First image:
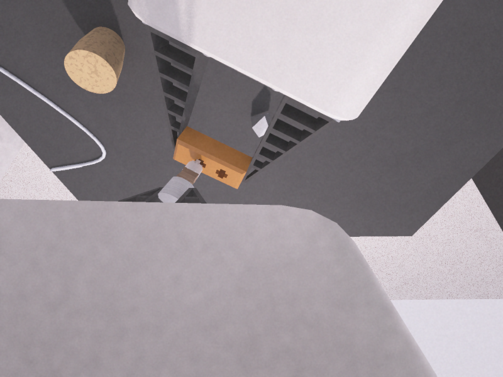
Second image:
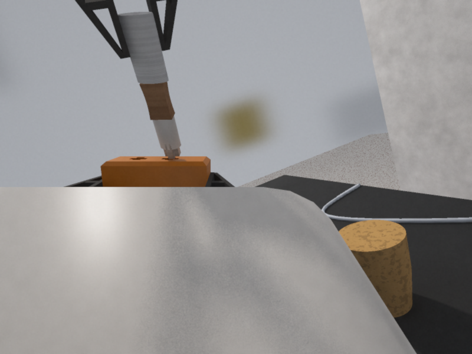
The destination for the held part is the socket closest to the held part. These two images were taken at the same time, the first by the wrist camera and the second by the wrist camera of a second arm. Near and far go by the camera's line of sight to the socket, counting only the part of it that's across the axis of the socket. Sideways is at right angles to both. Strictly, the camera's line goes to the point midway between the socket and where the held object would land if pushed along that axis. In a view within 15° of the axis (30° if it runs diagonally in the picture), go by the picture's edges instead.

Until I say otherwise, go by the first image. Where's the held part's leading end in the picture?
(196, 164)
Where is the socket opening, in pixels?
(199, 163)
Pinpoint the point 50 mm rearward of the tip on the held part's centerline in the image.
(175, 194)
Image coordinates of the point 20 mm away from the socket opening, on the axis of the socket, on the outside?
(186, 185)
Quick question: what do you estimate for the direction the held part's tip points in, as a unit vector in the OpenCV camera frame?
[0.02, -0.35, 0.94]
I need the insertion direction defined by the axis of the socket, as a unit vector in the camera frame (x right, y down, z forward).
[0.27, -0.69, 0.67]
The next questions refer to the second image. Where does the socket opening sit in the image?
(170, 158)
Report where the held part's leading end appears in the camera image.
(173, 154)
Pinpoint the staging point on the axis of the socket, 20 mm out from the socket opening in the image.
(167, 114)
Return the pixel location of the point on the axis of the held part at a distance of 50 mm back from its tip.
(141, 37)
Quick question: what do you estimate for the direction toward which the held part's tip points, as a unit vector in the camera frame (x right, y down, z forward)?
[0.06, 0.75, 0.66]
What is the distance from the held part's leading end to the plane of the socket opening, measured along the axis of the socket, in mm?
1.8 mm
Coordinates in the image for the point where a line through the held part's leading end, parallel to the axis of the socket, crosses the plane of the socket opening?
(173, 158)
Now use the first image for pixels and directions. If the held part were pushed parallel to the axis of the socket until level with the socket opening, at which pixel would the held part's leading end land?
(197, 162)
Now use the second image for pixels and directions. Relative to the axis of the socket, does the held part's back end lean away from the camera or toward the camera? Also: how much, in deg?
Toward, 27.1°
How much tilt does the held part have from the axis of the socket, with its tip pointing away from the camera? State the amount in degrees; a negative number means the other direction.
27.1
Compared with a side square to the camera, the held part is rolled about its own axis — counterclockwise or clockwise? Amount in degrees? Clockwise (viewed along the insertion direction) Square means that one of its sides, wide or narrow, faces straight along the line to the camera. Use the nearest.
Unclear from this view: somewhere between 41.0° clockwise and 9.0° clockwise. A closer look or another angle would help.
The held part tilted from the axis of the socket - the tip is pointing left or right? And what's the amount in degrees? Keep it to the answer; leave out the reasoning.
Right, 9.9°
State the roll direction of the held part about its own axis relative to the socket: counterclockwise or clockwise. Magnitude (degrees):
Hard to tell from this view: somewhere between 18.0° clockwise and 12.0° counterclockwise. I'd look again from closer, or from another side.
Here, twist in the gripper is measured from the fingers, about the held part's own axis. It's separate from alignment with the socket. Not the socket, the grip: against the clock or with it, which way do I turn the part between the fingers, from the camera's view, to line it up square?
against
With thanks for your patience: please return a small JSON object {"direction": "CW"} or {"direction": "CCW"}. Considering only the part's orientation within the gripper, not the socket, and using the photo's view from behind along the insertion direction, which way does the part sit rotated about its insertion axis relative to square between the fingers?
{"direction": "CW"}
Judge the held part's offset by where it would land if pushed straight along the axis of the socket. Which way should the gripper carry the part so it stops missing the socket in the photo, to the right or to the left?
It should carry it to the left.
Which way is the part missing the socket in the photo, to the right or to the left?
It's missing it to the right.
